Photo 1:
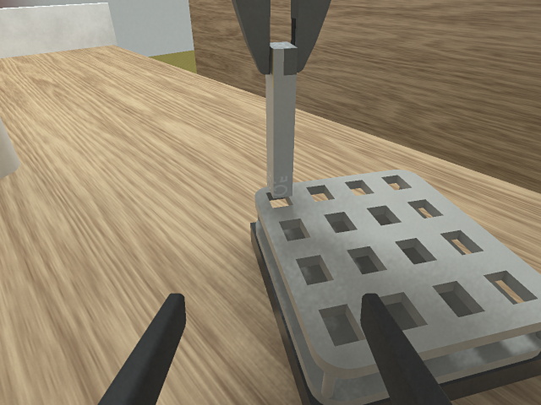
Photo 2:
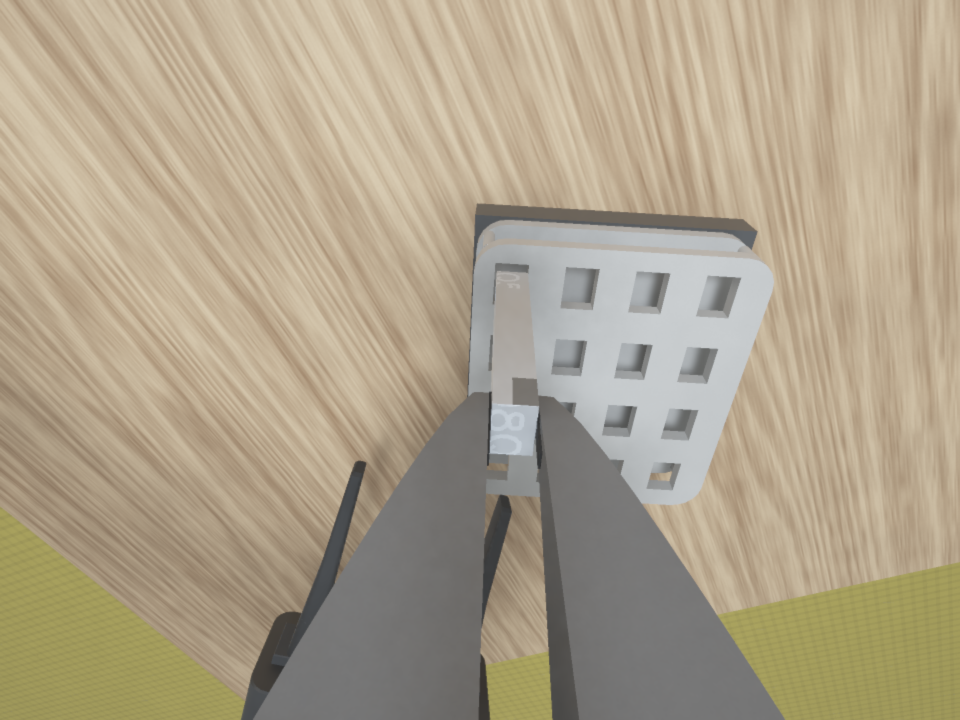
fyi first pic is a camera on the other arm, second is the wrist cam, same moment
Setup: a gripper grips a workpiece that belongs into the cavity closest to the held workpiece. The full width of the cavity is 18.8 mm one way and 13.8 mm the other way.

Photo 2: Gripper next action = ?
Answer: It's lined up and straight, so guide it straight in.
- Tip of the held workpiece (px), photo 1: (279, 190)
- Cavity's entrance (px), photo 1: (279, 198)
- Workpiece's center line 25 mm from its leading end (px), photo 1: (279, 155)
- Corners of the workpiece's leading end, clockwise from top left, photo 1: (266, 184), (284, 182), (292, 196), (273, 198)
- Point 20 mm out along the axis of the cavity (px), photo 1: (279, 172)
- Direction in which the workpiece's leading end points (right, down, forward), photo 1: [0.00, 0.83, 0.56]
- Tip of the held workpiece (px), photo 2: (510, 291)
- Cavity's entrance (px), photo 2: (510, 285)
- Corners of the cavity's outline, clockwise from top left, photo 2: (495, 262), (529, 264), (524, 306), (492, 304)
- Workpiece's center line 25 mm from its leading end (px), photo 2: (511, 320)
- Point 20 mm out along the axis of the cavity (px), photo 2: (511, 306)
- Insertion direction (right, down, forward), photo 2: [0.03, -0.53, 0.85]
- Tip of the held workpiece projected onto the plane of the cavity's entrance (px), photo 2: (510, 284)
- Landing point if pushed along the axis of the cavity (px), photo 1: (279, 198)
